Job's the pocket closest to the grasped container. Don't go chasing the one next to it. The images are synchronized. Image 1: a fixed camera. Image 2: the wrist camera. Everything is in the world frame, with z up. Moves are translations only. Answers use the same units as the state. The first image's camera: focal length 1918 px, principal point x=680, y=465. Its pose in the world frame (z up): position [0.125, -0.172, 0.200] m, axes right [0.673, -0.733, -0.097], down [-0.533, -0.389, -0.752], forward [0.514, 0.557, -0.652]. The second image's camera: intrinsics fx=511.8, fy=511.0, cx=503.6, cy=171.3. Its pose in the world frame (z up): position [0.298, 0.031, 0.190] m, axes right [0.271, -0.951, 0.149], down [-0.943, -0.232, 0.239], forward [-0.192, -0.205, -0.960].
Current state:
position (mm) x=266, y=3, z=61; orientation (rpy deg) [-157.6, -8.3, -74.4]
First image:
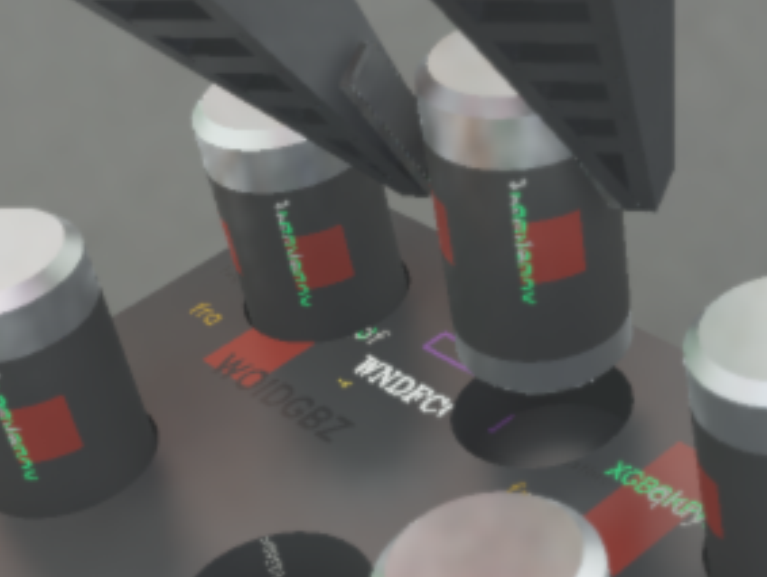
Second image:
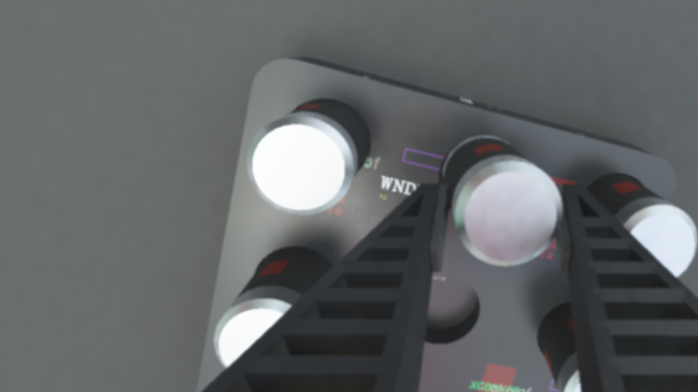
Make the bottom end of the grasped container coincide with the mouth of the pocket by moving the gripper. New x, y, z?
x=263, y=2, z=52
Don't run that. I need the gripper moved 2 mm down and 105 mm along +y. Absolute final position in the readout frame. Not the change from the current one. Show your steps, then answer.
Now at x=266, y=3, z=61
Move by x=0, y=105, z=-2
x: 266 + 0 = 266
y: 3 + 105 = 108
z: 61 - 2 = 59
Answer: x=266, y=108, z=59
